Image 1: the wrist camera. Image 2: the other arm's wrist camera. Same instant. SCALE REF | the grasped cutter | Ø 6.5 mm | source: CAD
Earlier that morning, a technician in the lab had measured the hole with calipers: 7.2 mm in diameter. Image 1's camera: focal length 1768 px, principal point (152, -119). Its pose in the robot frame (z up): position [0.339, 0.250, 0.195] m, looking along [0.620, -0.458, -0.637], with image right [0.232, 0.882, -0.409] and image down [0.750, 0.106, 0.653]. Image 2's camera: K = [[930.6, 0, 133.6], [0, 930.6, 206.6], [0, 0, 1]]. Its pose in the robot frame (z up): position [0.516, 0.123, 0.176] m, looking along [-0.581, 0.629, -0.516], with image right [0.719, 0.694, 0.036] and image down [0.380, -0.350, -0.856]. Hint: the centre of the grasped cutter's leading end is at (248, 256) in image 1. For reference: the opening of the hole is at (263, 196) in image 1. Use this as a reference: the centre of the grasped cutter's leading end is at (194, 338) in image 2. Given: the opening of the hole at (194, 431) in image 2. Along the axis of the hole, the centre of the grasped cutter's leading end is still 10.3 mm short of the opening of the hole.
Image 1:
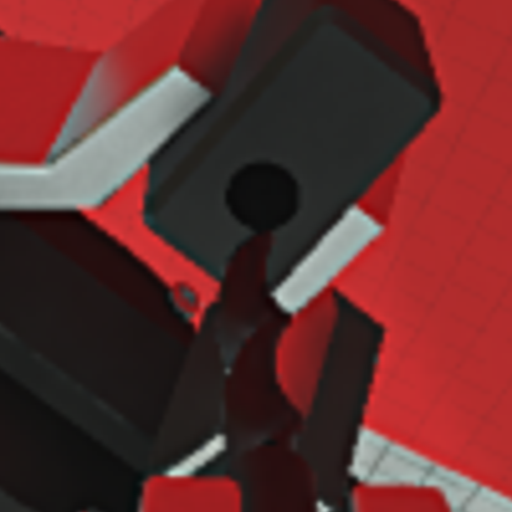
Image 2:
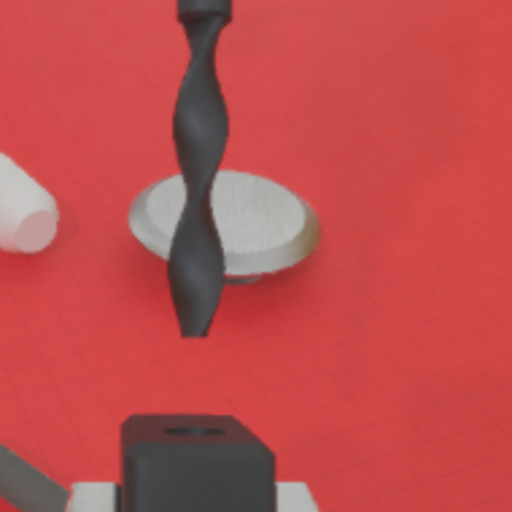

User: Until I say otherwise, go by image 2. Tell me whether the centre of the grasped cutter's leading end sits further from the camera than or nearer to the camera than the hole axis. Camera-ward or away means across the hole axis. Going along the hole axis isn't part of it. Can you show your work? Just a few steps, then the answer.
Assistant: Image 2: leading end at (194, 338), hole at (194, 431)
Image 1: leading end at (248, 256), hole at (263, 196)
Let g be the gap along the axis, d the offset away from image 2's camera, and s the offset to the right in image 2
s ≈ 0.0 mm
In image 2 it looks 10.0 mm out along the axis: 0.99 g + 0.12 d = 10.0
In image 1 it looks -1.4 mm across the axis (right is positive): 0.72 d + 0.7 s = -1.4
Solving: g = 10.3 mm, d = -1.9 mm
Answer: Nearer
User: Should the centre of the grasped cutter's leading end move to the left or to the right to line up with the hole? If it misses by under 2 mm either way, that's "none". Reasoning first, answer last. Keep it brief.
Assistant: Leading end at (194, 338), hole at (194, 431)
Gap along the axis ≈ 10.3 mm
Pushed straight in, it lands at (194, 433)
Its miss has a component of 0.2 px to the left
Scale that way ≈ 9.11 px/mm
Offset = 0.2 / 9.11 = 0.0 mm
Answer: none
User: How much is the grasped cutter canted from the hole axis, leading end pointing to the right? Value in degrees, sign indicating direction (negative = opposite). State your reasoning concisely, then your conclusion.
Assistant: Leading end at (194, 338)
30 mm back along its center line: (202, 74)
If it were straight, that would be at (194, 72)
The difference has a component of 8.2 px to the right
At about 8.78 px/mm, that's 8.2 / 8.78 = 0.9 mm
Its rear end leans asin(0.9 / 30) = 2° that way, so its leading end points to the left
Answer: -2
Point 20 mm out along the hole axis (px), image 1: (265, 291)
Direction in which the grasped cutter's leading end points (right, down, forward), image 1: [0.01, -0.24, 0.97]
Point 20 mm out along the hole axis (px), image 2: (194, 251)
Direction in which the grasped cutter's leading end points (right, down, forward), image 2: [-0.04, 0.99, -0.14]
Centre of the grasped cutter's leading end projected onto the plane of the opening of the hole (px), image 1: (248, 209)
